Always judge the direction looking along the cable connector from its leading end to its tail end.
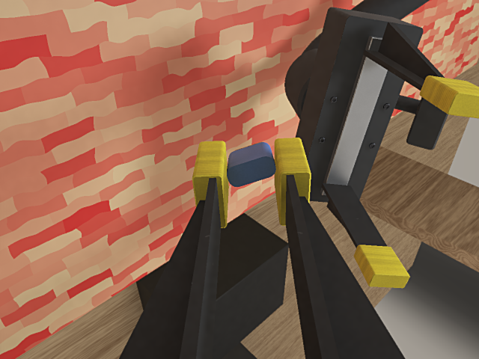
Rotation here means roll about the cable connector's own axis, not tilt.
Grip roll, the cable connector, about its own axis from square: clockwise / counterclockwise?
clockwise
